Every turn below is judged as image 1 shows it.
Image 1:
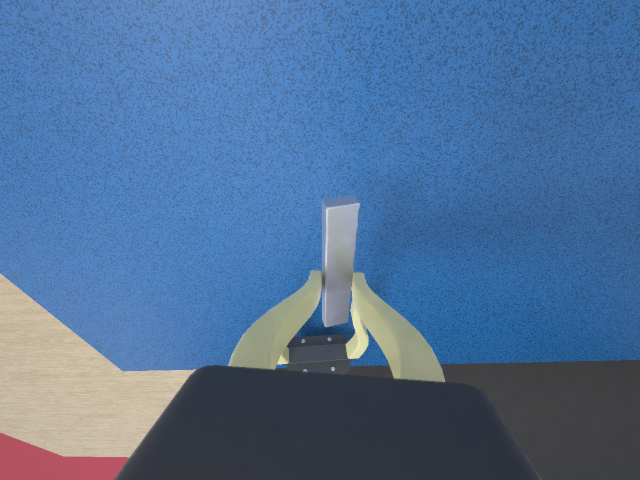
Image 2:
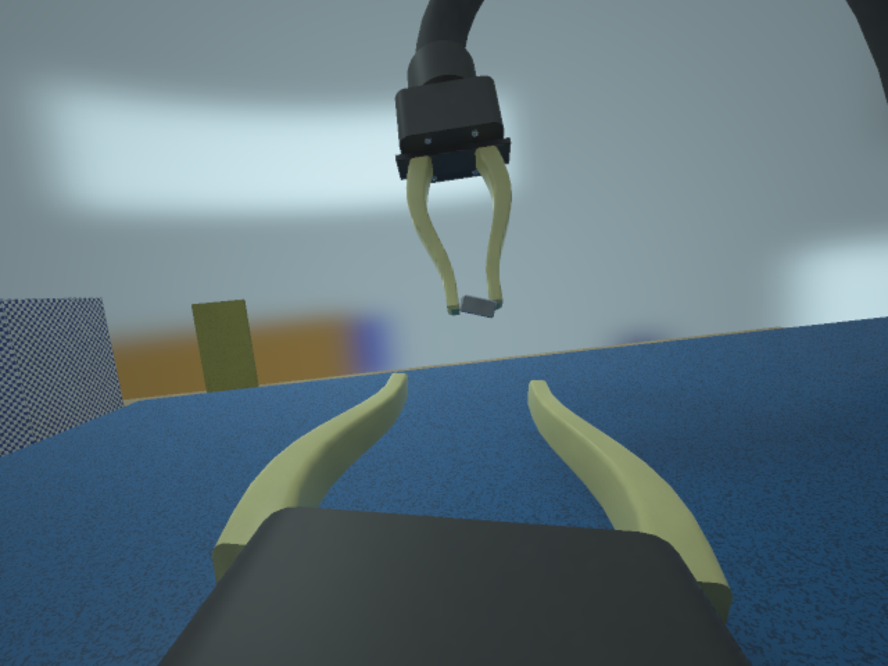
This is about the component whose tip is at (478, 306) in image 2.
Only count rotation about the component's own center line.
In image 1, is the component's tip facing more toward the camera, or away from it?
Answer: Away
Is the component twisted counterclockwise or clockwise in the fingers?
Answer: Counterclockwise
